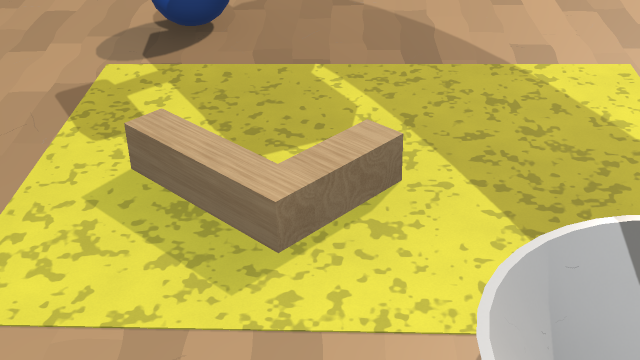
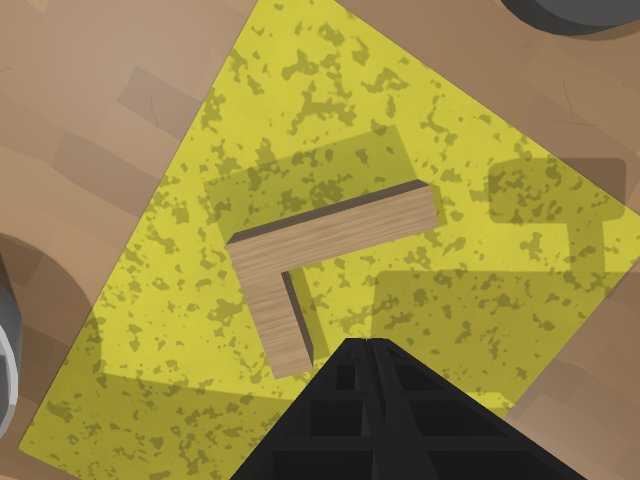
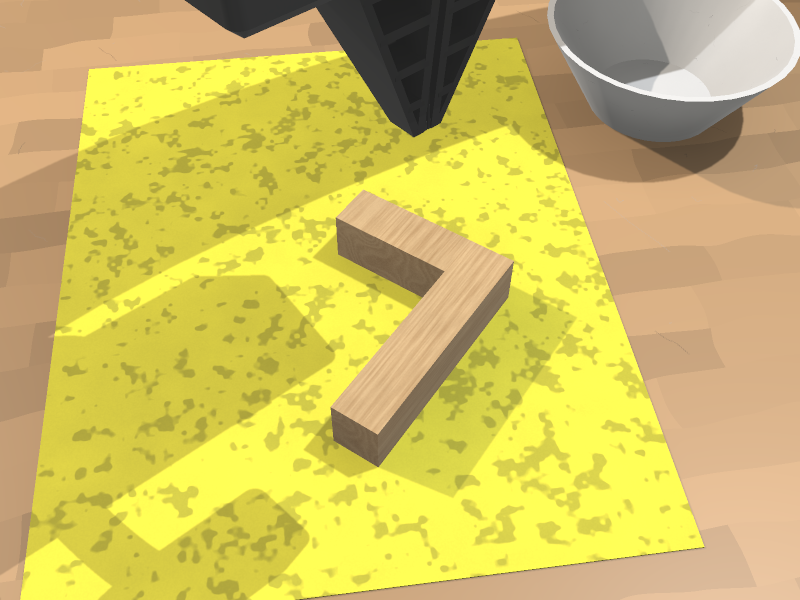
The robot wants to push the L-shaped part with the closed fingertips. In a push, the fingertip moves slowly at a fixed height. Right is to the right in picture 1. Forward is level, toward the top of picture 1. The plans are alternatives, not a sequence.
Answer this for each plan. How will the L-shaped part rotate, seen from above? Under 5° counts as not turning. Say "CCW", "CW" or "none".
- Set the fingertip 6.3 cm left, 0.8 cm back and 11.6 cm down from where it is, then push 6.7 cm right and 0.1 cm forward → CW
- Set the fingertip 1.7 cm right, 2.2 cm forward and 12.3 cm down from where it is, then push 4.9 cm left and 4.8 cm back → CCW
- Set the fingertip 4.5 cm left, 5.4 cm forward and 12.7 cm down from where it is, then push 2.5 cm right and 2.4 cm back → none
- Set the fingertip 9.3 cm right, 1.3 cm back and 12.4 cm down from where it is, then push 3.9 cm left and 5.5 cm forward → CCW
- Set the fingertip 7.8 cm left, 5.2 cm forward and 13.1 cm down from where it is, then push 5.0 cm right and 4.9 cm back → CCW
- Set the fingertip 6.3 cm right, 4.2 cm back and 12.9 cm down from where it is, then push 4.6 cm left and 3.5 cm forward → none
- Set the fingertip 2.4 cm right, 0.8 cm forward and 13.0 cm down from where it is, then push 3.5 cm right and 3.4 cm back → CW
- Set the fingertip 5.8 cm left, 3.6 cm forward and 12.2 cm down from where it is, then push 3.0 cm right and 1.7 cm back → none
